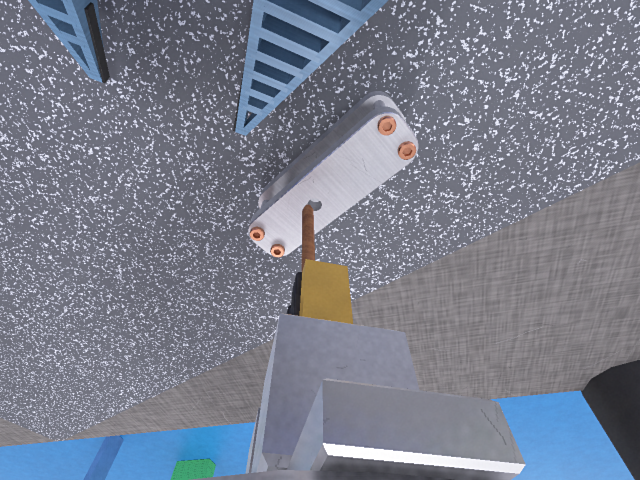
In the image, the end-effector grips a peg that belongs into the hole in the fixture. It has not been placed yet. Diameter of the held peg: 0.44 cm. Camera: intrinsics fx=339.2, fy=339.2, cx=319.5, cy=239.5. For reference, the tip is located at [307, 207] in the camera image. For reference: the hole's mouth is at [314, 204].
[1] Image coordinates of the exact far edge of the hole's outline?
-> [313, 211]

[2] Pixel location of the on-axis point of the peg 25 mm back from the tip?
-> [308, 250]

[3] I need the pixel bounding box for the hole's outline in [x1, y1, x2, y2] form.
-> [307, 198, 321, 211]

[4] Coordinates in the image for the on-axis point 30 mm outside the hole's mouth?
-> [310, 247]

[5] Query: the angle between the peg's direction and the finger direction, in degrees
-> 5°

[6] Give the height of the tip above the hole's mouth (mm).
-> 10 mm

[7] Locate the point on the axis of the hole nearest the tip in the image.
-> [313, 217]

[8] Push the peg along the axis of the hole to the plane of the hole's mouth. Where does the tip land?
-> [309, 195]

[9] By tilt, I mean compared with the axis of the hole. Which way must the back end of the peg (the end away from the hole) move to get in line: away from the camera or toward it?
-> Toward it

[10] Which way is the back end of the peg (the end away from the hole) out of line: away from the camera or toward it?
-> Away from the camera

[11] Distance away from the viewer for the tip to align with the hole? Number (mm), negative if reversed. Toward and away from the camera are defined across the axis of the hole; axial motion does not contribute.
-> 4

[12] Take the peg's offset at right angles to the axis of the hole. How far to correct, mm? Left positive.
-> -3 mm

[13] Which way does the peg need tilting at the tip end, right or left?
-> Right

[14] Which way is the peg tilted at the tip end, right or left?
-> Left
